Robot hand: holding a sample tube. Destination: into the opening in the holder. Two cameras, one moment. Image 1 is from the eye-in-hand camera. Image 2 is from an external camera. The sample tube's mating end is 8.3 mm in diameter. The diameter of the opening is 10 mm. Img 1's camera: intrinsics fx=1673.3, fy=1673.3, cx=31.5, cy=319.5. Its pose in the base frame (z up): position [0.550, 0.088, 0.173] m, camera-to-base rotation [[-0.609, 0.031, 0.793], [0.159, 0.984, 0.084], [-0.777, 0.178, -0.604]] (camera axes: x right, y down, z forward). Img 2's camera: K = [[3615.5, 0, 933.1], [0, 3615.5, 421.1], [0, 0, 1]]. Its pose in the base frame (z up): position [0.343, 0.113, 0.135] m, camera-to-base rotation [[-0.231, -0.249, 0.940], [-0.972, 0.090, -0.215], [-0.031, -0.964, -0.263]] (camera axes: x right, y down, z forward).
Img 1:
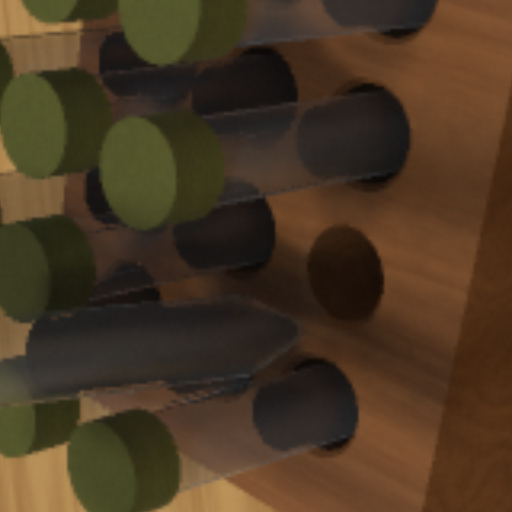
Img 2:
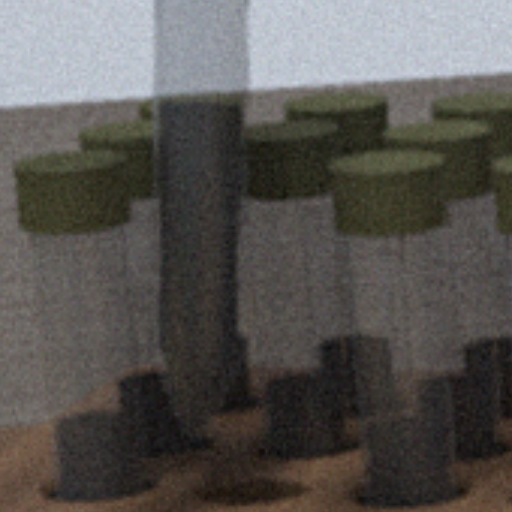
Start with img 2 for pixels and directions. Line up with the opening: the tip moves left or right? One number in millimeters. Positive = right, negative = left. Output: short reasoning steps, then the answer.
Tip at [196, 434], opening at [254, 488]
Gap along the axis ≈ 4.9 mm
Pushed straight in, it lands at [201, 486]
Its miss has a component of 52.9 px left
Scale that way ≈ 11.18 px/mm
Offset = 52.9 / 11.18 = 4.7 mm
=> 4.7
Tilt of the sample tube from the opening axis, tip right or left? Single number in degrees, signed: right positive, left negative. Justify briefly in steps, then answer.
Tip at [196, 434]
30 mm back along its center line: [201, 103]
If it were straight, that would be at [168, 108]
The difference has a component of 33.2 px right
At about 11.42 px/mm, that's 33.2 / 11.42 = 2.9 mm
Its tail end leans asin(2.9 / 30) = 6° that way, so its tip points left
=> -6
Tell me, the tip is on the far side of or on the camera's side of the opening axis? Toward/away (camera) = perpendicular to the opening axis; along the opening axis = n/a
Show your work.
Img 2: tip at [196, 434], opening at [254, 488]
Img 1: tip at [298, 329], opening at [340, 274]
Let g be the gap along the axis, d the offset away from img 2's camera, and s the offset to the right in img 2
s ≈ -4.7 mm
In img 2 it looks 5.3 mm out along the axis: 0.96 g + 0.27 d = 5.3
In img 1 it looks 5.3 mm out along the axis: 0.67 g + 0.73 d - 0.11 s = 5.3
Solving: g = 5.0 mm, d = 2.0 mm
=> far side
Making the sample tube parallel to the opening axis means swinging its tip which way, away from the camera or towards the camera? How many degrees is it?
7° away
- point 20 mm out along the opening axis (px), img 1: [199, 309]
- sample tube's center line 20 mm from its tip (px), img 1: [135, 347]
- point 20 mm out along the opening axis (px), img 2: [236, 273]
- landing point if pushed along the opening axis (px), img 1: [331, 320]
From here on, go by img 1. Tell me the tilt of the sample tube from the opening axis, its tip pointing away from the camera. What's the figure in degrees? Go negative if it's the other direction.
-6
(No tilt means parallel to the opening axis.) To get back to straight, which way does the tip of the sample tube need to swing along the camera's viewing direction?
Away from the camera
